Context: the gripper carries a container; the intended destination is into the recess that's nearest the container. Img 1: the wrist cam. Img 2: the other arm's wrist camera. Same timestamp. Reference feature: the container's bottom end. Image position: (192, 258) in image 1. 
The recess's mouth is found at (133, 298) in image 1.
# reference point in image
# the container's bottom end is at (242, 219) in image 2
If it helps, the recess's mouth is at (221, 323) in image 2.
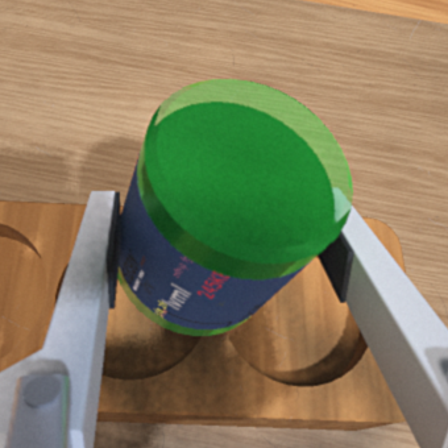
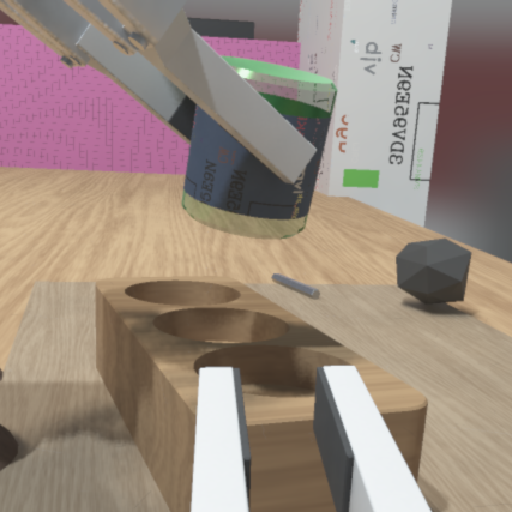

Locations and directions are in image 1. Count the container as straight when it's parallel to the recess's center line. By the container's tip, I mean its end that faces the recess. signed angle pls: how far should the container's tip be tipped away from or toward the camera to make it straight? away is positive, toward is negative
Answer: +4°
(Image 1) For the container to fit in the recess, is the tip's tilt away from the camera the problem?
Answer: No
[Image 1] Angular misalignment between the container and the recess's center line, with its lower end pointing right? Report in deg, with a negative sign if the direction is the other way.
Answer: -12
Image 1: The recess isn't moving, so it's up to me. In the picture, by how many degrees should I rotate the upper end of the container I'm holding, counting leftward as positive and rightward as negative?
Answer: 12°
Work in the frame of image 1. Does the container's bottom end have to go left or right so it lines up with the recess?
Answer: Left
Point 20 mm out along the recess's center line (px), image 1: (130, 279)
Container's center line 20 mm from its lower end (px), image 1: (213, 223)
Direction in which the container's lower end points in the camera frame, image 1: [-0.24, 0.52, 0.82]
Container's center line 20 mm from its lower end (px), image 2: (254, 159)
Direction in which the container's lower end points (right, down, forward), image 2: [-0.18, 0.88, 0.45]
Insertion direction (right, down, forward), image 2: [-0.05, 0.95, 0.30]
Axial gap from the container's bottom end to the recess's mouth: 0.0405 m
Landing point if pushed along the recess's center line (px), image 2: (236, 336)
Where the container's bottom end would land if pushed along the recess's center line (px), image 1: (185, 300)
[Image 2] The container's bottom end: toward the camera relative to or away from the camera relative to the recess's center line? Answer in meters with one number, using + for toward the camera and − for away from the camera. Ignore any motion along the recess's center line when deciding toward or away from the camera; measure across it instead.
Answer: 0.0162
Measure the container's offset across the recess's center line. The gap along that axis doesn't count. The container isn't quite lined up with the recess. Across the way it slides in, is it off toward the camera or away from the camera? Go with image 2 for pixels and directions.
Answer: toward
